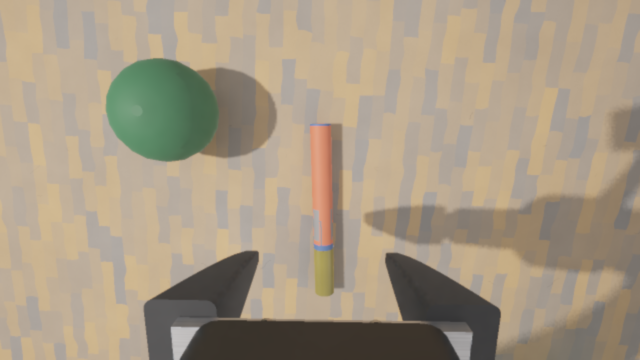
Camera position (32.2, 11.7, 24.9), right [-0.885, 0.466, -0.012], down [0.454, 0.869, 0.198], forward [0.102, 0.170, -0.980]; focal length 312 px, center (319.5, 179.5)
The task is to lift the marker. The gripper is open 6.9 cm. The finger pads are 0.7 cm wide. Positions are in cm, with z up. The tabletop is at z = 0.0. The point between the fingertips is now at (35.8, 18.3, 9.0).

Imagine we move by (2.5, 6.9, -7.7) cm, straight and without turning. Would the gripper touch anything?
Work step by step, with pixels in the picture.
Path of the gripper's tip: (321, 257) to (334, 297)
Height above the table: 9.0 cm to 1.3 cm
Nothing is in the way.
Answer: No

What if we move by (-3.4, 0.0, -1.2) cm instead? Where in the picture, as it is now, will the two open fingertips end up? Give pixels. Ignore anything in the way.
(314, 221) and (435, 223)

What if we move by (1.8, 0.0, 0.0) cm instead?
(231, 270) and (355, 272)

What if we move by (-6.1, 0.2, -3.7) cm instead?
(354, 192) and (462, 193)

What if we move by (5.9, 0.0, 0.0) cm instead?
(169, 300) and (290, 302)

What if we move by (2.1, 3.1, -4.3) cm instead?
(267, 278) and (365, 279)

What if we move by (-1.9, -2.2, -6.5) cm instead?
(284, 181) and (378, 182)

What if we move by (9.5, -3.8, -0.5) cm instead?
(85, 267) and (205, 269)

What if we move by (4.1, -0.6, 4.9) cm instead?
(137, 340) and (309, 343)
